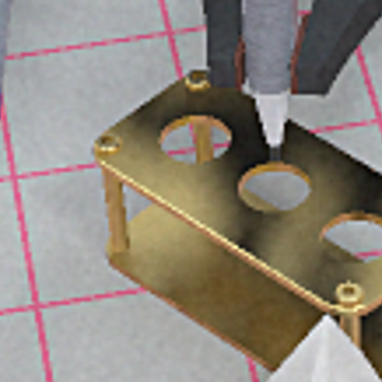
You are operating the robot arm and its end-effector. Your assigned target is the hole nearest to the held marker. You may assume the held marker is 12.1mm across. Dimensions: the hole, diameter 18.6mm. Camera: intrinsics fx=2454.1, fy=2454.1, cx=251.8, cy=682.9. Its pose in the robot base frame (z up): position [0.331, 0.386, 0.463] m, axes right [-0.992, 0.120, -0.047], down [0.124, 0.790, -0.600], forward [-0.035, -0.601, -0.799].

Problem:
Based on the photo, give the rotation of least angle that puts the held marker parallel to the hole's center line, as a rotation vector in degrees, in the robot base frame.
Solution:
[0, 0, 0]
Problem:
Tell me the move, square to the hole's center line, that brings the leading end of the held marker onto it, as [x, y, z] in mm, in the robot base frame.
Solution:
[0.7, 1.3, 0.0]
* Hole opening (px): (274, 187)
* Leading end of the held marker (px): (275, 160)
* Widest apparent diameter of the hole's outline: 72 px
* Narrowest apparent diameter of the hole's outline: 48 px
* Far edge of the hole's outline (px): (273, 163)
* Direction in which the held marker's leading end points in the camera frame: [0.05, 0.60, 0.80]
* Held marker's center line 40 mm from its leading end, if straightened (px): (268, 33)
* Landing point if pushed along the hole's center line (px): (276, 183)
